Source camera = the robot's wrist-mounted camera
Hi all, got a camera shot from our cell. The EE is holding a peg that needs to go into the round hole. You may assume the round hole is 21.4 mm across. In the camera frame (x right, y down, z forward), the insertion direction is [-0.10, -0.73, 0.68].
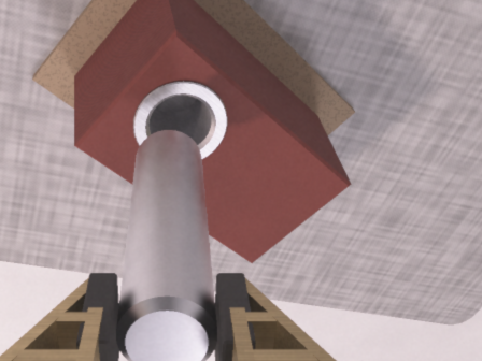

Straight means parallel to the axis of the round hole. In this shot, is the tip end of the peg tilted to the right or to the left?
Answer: It's tilted to the right.
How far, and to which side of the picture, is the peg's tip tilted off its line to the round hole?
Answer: 4° to the right
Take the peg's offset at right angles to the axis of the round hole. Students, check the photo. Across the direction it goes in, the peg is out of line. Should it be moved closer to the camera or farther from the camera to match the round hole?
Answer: Farther
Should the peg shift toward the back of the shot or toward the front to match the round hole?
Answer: Toward the back
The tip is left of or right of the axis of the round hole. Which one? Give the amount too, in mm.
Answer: 5.8 mm left
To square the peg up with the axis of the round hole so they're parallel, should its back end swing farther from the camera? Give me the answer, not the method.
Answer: yes
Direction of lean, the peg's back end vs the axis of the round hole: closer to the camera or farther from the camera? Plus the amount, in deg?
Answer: 11° closer
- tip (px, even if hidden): [168, 159]
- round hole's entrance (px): [180, 126]
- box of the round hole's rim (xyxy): [149, 97, 211, 153]
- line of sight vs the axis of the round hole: 32°
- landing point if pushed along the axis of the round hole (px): [162, 121]
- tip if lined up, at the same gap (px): [188, 164]
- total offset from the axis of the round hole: 6.7 mm
